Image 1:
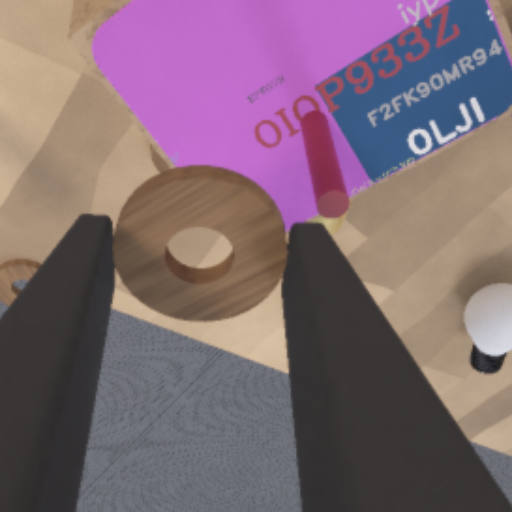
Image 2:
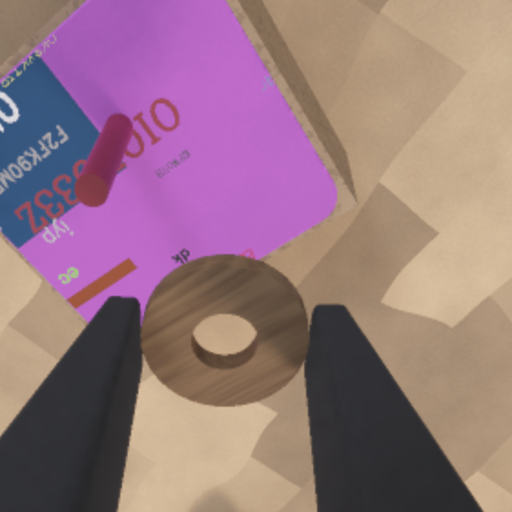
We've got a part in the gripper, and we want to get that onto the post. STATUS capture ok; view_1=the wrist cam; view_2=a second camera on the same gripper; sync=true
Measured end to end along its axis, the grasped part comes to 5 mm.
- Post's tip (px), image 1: (333, 204)
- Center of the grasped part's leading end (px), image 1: (200, 240)
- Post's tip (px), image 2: (91, 190)
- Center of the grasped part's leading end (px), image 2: (224, 328)
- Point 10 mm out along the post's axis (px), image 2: (82, 210)
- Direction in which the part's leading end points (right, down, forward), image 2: [0.04, -0.65, 0.76]
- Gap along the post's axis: 34 mm
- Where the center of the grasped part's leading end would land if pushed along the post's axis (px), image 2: (228, 245)
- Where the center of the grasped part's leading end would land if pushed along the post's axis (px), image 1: (203, 152)
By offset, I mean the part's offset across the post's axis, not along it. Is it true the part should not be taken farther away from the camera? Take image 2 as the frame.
Yes
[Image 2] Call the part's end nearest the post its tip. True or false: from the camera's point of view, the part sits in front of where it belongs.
False
